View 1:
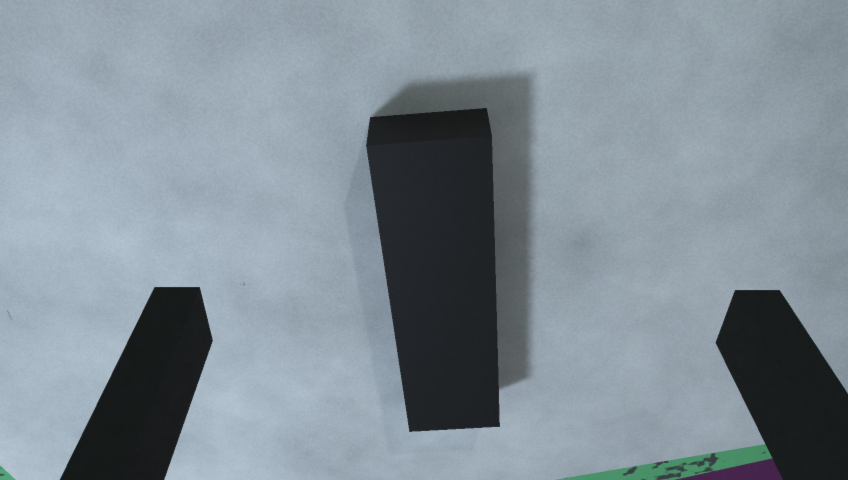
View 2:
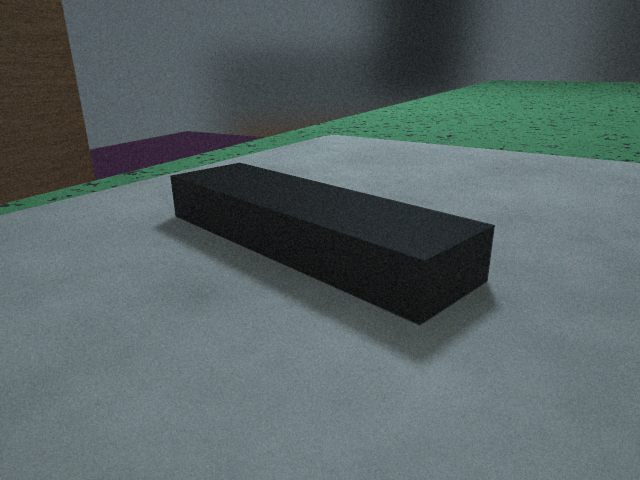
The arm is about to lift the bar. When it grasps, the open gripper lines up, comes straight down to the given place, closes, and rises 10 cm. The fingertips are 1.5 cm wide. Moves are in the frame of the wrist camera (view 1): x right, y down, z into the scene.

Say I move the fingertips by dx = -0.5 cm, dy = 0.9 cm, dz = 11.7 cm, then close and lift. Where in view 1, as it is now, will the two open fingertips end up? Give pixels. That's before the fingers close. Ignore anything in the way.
[295, 299] and [574, 301]

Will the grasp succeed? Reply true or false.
true

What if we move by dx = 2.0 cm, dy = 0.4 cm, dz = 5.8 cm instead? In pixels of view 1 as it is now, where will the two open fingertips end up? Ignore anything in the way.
[340, 302] and [701, 303]

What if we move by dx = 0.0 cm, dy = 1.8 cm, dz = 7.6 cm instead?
[284, 340] and [617, 342]

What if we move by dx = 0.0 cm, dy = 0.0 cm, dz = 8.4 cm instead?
[290, 282] and [609, 284]
